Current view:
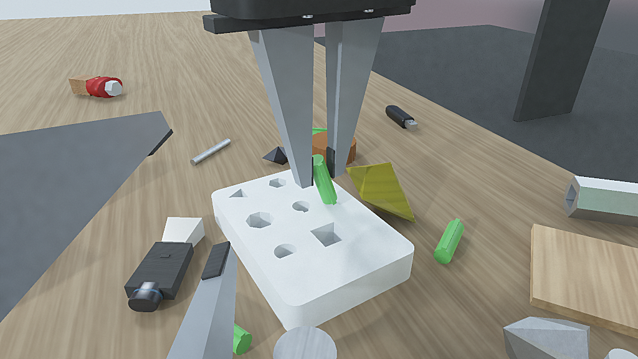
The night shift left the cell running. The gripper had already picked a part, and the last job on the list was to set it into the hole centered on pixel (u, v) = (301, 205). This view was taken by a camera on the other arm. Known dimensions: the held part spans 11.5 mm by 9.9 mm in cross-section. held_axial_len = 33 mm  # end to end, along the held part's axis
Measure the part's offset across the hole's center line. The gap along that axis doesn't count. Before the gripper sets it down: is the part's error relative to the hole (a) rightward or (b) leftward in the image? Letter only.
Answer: a

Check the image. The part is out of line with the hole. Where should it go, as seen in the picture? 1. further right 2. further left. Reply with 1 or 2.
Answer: 2

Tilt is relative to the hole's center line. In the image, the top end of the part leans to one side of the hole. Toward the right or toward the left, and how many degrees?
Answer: Toward the left, 16°

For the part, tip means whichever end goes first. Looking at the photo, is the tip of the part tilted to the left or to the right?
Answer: To the right.

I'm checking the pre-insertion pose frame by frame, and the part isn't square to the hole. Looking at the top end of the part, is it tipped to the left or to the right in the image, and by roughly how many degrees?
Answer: To the left, about 16°

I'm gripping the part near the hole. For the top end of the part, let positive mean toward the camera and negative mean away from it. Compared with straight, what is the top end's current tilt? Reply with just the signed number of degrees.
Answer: 11

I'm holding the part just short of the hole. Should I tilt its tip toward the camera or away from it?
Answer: Toward the camera.

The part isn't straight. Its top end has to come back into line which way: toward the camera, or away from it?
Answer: away

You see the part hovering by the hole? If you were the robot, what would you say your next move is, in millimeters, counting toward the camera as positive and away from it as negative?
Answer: +3 mm
